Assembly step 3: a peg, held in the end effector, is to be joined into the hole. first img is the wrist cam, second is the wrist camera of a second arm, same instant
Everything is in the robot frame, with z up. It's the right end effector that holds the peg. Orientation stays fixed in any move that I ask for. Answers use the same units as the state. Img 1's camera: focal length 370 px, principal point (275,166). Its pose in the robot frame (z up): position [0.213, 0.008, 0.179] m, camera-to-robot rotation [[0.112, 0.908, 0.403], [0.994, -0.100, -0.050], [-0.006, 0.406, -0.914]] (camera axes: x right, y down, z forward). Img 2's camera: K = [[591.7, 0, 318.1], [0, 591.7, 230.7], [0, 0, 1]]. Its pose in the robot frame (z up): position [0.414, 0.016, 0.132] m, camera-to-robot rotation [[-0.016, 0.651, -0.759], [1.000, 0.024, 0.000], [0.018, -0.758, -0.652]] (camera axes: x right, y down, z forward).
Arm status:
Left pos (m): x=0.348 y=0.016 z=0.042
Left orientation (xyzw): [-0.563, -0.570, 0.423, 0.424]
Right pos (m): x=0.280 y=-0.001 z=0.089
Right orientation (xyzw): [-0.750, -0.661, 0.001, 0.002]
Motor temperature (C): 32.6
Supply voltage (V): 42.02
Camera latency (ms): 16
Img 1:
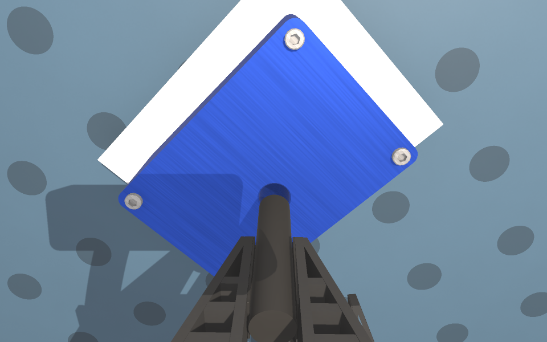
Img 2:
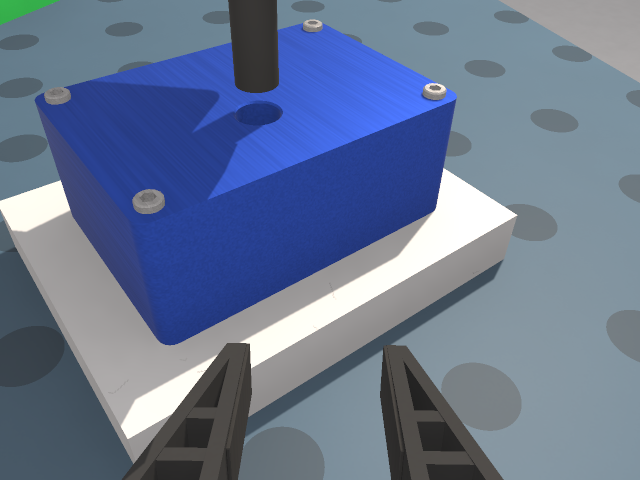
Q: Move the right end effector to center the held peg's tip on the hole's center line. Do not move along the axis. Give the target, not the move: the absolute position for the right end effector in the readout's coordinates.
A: x=0.280 y=-0.001 z=0.089
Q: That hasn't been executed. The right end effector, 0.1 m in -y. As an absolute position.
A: x=0.280 y=-0.101 z=0.089
